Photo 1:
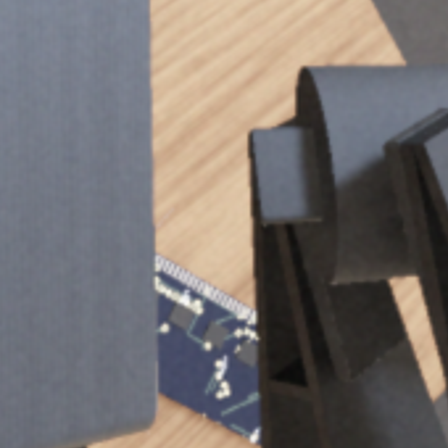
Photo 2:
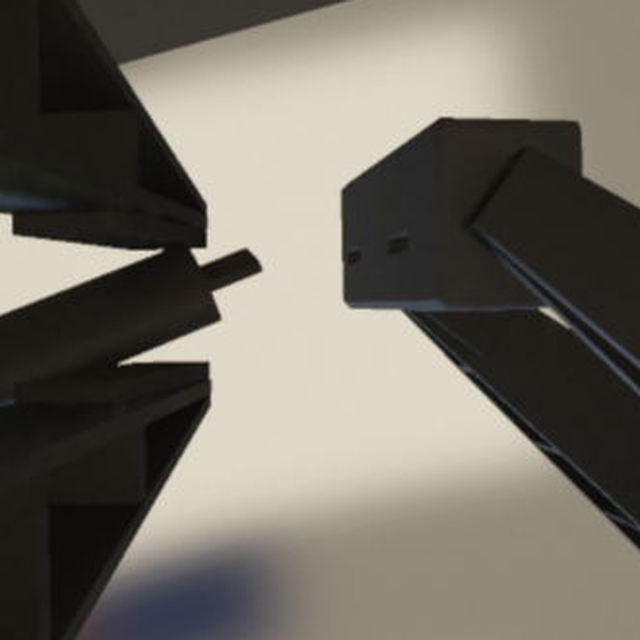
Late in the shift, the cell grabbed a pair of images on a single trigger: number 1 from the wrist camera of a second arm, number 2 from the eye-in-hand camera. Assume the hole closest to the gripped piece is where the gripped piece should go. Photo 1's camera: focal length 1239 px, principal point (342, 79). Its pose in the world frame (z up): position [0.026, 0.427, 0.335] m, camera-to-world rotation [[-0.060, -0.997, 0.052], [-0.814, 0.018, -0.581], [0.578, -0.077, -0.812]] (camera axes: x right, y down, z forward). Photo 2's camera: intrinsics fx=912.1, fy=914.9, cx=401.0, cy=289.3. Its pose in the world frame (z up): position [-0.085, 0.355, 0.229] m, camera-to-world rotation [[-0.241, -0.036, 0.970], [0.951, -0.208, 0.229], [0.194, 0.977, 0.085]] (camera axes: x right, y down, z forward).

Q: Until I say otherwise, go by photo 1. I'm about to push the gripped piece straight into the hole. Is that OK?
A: No. Swing the gripped piece's back end 21.3° away from the camera, pivoting on its tip. Twist it 14.7° counterclockwise, as seen from its back end. Shift the gripped piece 0.32 cm down in the image and 0.17 cm away from the camera. Then slide it straight in.

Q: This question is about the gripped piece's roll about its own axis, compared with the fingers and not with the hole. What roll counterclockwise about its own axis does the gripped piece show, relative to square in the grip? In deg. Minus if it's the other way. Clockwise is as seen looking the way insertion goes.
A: -14.7
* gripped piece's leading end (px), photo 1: (254, 176)
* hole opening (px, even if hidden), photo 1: (107, 224)
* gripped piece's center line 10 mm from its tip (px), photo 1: (347, 171)
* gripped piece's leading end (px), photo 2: (255, 258)
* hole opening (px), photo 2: (397, 244)
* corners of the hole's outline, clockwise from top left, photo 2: (387, 239), (407, 233), (407, 249), (388, 254)
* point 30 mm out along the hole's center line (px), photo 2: (133, 246)
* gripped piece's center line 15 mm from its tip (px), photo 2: (132, 308)
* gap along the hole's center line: 1.64 cm
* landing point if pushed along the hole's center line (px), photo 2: (391, 257)
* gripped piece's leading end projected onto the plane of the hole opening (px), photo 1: (116, 187)

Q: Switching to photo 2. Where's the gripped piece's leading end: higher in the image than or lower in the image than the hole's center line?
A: lower

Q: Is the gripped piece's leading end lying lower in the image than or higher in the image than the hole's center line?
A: lower
